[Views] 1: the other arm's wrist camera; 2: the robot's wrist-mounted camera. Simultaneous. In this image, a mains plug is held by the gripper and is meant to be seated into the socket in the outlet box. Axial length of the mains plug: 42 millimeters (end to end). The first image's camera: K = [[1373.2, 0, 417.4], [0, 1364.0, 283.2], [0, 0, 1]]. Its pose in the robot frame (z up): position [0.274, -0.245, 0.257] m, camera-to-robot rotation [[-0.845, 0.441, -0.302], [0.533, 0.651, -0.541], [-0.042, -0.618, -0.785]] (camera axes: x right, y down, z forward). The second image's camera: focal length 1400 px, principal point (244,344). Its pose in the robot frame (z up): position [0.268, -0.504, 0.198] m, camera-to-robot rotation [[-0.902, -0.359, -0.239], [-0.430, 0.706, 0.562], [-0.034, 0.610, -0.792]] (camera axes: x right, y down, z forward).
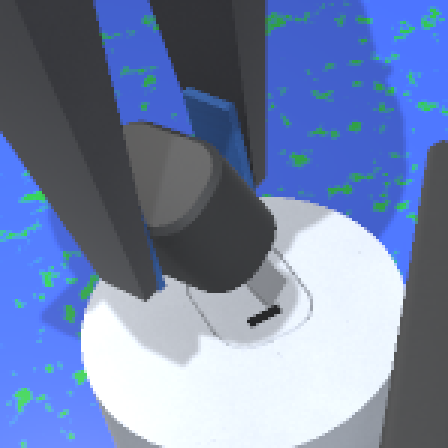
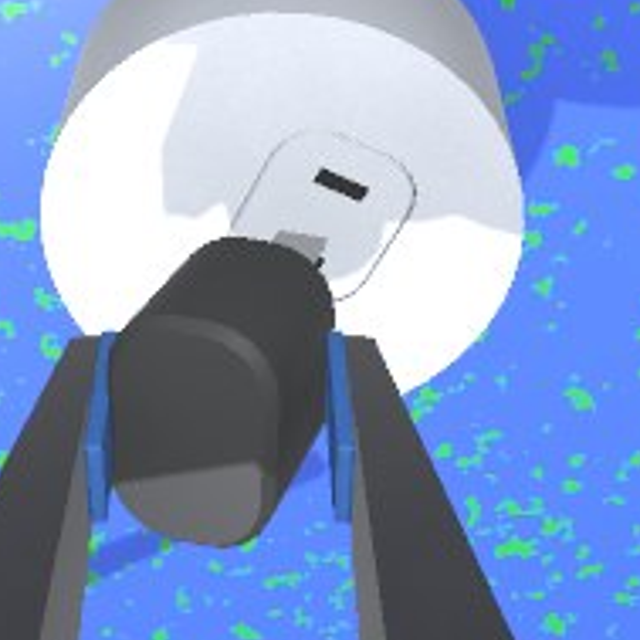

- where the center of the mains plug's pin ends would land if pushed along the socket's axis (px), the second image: (301,245)

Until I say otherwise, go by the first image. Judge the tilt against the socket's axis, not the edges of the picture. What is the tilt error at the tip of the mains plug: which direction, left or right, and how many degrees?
Right, 19°

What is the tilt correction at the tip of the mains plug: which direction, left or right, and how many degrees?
Left, 19°
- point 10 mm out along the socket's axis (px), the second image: (320,262)
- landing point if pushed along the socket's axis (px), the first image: (258,310)
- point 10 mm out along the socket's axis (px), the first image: (242,264)
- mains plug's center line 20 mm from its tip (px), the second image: (253,349)

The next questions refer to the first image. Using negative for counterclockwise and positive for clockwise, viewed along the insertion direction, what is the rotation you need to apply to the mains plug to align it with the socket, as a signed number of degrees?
+26°

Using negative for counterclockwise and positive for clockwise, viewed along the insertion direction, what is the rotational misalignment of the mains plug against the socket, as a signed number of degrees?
-26°

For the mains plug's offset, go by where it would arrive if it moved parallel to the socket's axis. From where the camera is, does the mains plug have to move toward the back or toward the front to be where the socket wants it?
back

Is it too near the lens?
Yes
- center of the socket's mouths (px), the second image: (319,221)
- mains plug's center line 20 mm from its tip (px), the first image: (205,235)
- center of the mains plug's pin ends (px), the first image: (252,283)
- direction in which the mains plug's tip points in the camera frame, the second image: [0.32, -0.44, 0.84]
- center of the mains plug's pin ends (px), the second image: (301,282)
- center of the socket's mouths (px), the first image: (249,294)
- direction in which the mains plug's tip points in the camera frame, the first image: [0.33, 0.45, 0.83]

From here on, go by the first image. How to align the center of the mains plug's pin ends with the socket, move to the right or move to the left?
left

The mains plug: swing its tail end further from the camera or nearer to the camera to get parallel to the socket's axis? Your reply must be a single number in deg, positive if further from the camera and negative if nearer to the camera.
+5

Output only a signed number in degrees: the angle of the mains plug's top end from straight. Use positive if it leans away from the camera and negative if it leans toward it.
-5

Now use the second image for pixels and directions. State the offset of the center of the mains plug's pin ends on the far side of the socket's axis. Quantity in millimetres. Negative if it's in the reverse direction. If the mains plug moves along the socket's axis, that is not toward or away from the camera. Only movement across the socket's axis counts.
+3.9

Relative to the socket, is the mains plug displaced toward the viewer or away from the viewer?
Away from the viewer
